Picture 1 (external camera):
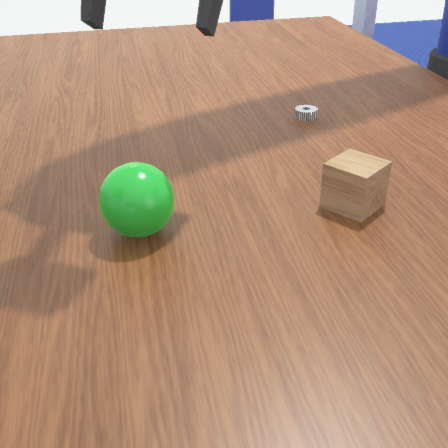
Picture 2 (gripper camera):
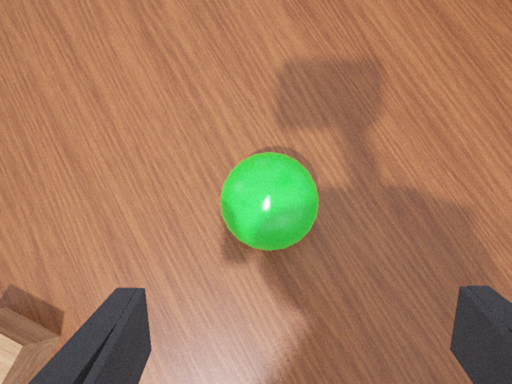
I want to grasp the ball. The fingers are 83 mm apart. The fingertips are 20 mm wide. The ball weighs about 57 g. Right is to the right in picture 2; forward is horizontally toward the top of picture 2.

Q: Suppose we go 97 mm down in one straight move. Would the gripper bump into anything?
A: No.
